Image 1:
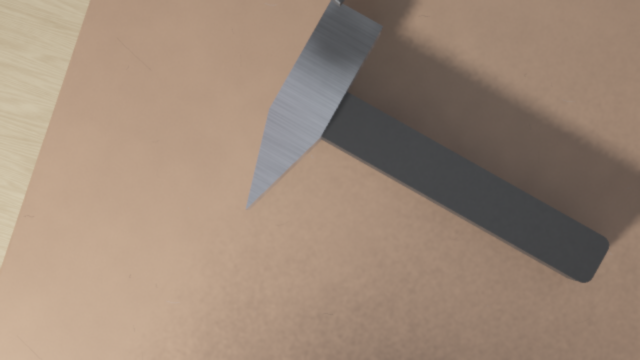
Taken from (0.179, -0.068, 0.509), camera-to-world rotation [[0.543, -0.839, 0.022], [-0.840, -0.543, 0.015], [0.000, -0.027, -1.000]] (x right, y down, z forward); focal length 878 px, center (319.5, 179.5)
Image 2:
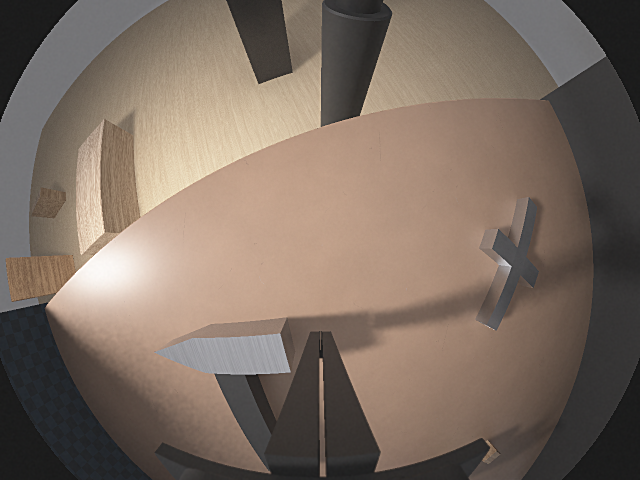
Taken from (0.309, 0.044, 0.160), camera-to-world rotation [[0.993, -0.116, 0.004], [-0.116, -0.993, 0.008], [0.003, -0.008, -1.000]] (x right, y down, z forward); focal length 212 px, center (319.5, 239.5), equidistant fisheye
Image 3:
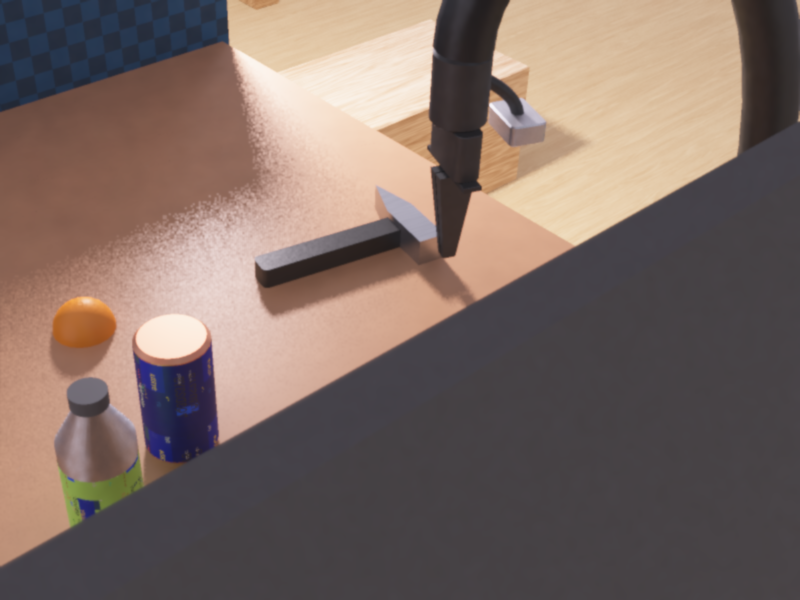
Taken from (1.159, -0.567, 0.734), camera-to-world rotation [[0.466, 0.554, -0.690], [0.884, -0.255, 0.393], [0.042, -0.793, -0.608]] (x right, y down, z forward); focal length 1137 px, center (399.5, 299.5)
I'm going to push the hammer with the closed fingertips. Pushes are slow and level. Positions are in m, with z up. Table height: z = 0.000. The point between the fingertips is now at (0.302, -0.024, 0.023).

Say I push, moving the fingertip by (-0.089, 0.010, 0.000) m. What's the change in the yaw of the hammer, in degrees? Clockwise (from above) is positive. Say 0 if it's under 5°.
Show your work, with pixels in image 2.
The push goes from (320, 339) to (203, 330).
In image 2, it goes mostly left.
The center of mass is at (231, 356). Projected to the push's height, it's at (228, 360).
The push's line passes above the center of mass.
Pushing left, above the center of mass, turns it counterclockwise.
Answer: -32
